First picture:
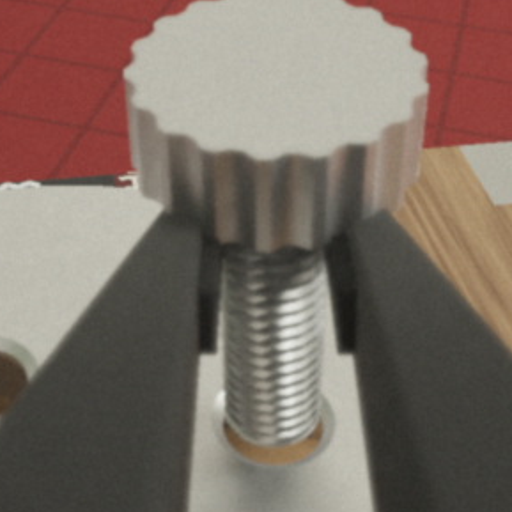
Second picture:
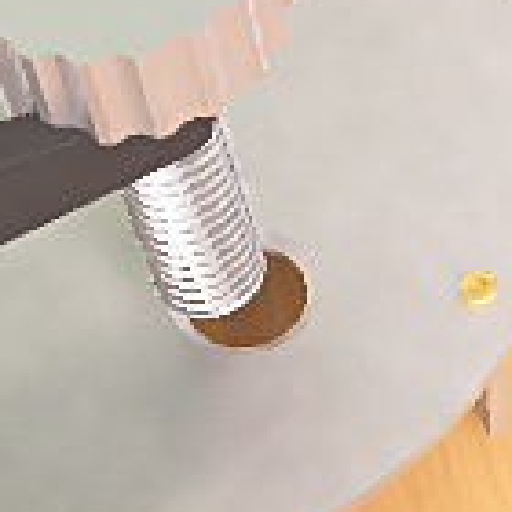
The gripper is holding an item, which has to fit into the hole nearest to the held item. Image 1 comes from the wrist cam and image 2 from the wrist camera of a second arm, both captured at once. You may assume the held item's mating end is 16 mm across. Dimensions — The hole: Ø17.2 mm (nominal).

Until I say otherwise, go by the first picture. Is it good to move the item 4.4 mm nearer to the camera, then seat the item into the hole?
Not yet. That move goes the wrong way. Tilt the item's back end 2.8 deg to the right and 3.2 deg further from the camera, pivoting on its tip. Move the item 4.4 mm further from the camera. Then guide it straight in.
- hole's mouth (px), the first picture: (273, 419)
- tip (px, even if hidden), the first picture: (272, 410)
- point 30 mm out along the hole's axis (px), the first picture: (285, 285)
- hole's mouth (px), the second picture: (244, 290)
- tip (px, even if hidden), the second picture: (209, 272)
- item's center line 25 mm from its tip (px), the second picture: (175, 160)
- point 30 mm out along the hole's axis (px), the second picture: (223, 160)
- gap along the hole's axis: 6.8 mm
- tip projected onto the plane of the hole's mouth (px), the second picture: (214, 300)
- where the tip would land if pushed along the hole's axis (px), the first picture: (269, 438)
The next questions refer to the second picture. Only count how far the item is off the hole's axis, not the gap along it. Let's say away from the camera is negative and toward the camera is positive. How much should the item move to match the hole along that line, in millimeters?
-0.8 mm
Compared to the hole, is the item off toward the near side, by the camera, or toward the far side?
Toward the near side, 0.8 mm.
